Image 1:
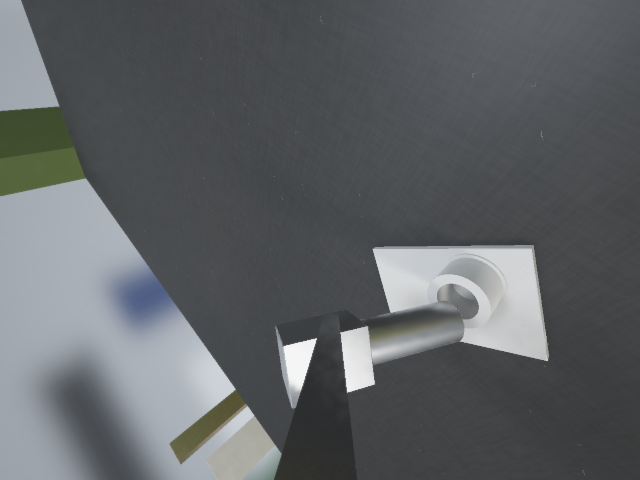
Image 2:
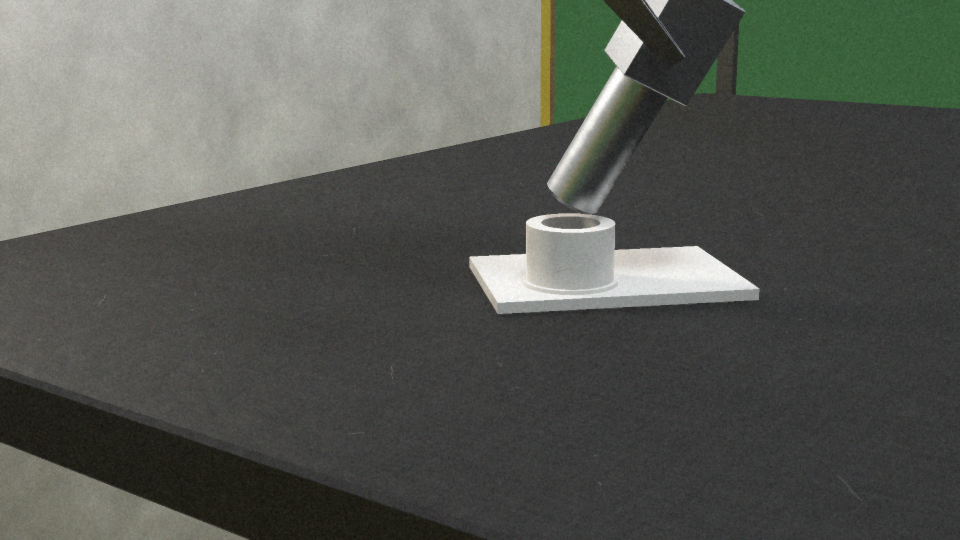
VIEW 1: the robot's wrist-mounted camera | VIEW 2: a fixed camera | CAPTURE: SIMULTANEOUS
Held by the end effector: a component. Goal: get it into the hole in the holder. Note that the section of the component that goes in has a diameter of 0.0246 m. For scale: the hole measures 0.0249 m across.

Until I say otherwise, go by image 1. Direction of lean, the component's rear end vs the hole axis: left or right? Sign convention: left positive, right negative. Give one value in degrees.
+29

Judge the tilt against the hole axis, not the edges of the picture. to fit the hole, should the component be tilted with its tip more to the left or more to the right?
left

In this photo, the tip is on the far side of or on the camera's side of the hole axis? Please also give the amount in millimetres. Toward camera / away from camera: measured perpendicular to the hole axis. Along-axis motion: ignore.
Far side, 7.9 mm
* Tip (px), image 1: (451, 320)
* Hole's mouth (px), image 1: (456, 301)
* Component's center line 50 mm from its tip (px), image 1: (376, 339)
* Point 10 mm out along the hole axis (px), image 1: (450, 310)
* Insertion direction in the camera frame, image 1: [0.68, -0.38, 0.62]
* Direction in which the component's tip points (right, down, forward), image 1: [0.96, -0.15, 0.25]
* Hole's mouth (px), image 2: (570, 222)
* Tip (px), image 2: (570, 200)
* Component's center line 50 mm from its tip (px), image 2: (631, 100)
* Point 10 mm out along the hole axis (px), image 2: (570, 199)
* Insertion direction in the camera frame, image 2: [0.01, 0.97, 0.25]
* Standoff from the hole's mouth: 7.7 mm
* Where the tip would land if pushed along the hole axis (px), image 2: (569, 218)
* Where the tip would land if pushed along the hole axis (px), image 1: (456, 313)

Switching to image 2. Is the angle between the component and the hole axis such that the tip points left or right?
Left

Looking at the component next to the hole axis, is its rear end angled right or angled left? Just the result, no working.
Right
